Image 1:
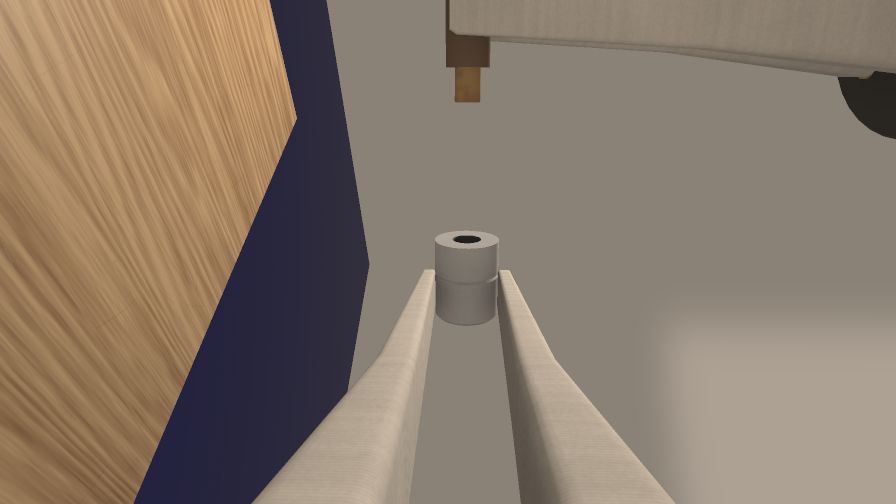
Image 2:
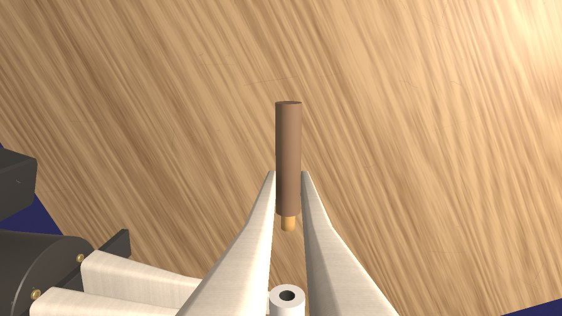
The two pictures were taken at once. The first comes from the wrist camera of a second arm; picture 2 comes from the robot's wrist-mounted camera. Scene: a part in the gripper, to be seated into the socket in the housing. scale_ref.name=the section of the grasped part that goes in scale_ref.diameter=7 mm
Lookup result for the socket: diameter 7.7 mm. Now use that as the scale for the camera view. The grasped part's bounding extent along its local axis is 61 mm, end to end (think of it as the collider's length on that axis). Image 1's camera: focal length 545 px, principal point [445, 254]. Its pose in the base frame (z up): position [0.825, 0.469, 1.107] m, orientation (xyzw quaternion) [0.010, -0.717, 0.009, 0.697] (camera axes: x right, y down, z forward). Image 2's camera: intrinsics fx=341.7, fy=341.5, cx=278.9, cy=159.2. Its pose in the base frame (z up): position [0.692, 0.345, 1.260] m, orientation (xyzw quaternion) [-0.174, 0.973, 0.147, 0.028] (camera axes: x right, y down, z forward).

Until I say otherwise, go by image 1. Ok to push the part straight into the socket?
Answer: Yes. It's lined up and straight, so slide it straight in.
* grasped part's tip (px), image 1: [467, 102]
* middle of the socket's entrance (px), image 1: [466, 239]
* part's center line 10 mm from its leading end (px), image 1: [467, 63]
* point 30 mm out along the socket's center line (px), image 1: [467, 135]
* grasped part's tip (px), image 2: [288, 228]
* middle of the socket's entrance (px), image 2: [287, 295]
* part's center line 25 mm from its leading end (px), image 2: [288, 180]
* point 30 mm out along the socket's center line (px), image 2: [287, 244]
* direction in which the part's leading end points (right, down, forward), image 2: [0.00, 0.96, 0.28]
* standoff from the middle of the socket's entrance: 39 mm
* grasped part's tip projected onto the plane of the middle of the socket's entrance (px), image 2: [287, 295]
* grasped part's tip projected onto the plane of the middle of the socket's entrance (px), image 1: [466, 239]
